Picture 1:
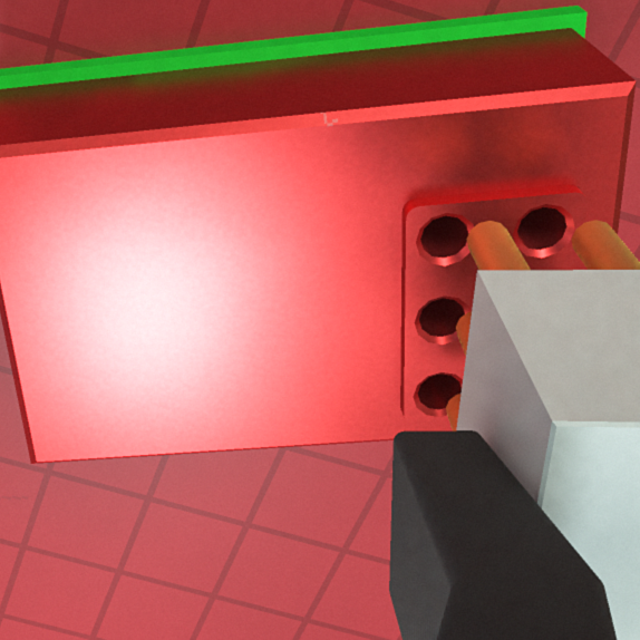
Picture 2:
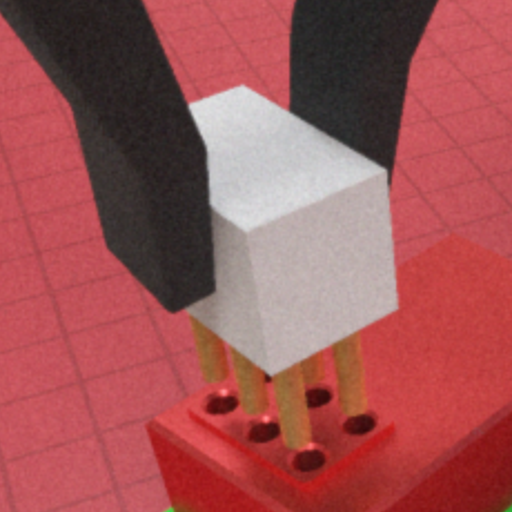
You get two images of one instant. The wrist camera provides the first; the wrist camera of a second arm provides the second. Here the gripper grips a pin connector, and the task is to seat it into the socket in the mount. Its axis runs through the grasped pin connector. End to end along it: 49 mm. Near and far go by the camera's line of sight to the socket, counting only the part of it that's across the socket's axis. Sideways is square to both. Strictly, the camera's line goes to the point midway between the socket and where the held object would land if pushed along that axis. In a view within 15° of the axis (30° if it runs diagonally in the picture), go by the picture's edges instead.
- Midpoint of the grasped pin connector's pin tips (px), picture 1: [525, 327]
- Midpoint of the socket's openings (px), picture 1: [489, 316]
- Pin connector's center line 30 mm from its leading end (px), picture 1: [603, 474]
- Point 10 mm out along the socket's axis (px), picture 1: [510, 357]
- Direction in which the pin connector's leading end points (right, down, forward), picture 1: [0.09, -0.47, 0.88]
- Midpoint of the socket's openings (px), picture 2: [289, 412]
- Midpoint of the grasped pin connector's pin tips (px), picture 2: [284, 390]
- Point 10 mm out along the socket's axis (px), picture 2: [280, 370]
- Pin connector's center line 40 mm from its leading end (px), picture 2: [252, 198]
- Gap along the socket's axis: 8.3 mm
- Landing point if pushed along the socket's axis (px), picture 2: [291, 425]
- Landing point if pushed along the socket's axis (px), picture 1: [507, 295]
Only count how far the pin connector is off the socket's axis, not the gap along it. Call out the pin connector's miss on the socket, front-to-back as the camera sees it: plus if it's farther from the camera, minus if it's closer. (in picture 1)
-1.9 mm
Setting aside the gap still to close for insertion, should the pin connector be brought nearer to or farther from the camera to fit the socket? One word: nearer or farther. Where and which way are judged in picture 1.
farther
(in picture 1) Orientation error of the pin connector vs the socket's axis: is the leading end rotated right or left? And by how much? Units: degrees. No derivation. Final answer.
Right, 1 degree
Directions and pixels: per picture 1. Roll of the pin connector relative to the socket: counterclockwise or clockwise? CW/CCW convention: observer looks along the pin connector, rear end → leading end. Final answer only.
Clockwise
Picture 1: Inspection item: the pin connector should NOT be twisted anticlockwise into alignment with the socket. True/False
False
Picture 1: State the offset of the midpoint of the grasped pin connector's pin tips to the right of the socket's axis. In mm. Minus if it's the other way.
3.2
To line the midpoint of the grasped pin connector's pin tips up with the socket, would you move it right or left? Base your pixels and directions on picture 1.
Left
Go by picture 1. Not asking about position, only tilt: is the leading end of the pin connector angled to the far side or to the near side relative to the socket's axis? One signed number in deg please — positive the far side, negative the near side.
2
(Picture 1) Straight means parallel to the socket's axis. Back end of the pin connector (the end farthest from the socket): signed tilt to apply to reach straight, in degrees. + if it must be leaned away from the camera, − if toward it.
2°
